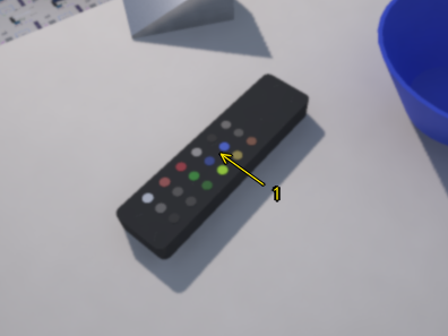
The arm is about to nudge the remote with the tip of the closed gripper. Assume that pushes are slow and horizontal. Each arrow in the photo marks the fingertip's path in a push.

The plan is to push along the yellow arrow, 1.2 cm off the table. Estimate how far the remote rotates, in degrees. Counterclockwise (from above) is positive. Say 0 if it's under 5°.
0
